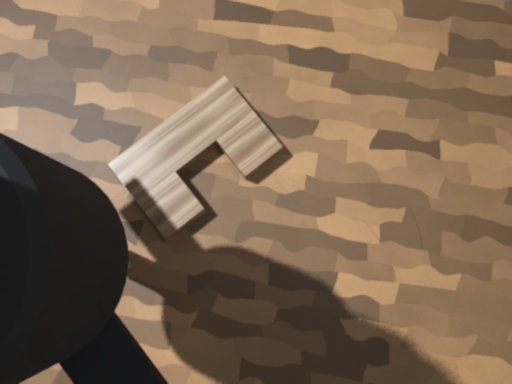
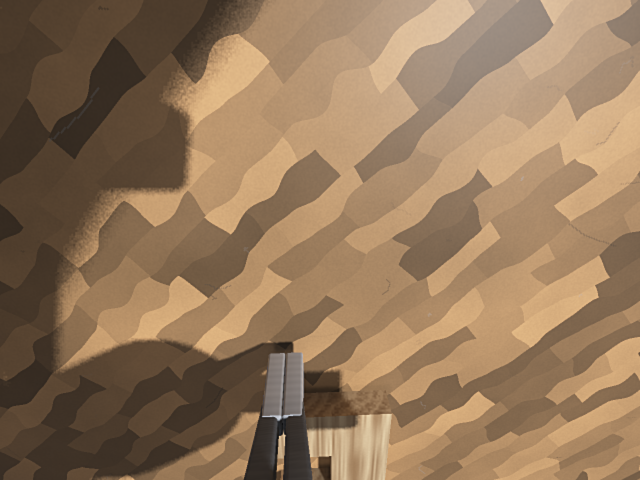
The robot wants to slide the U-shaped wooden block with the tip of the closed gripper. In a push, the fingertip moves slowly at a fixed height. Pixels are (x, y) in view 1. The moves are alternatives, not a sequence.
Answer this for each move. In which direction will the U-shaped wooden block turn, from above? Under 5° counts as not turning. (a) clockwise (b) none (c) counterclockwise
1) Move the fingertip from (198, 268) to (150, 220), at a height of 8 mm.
a
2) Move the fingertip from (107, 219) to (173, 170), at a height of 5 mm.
b
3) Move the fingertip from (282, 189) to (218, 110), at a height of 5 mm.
c
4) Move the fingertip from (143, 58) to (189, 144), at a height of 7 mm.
b
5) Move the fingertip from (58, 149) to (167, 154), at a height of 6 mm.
c
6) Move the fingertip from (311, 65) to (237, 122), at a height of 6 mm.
b
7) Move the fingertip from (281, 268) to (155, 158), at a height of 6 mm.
a
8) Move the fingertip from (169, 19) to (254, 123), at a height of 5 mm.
a
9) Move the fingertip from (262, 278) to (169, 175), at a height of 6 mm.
a
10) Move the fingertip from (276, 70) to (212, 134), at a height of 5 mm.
b
